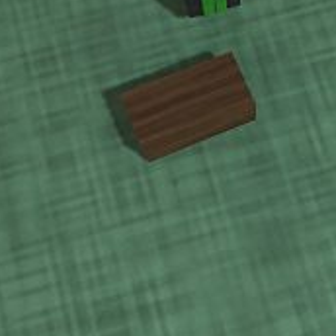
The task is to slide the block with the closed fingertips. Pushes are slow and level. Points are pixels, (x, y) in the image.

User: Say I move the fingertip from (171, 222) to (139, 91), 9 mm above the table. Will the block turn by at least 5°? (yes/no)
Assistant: yes
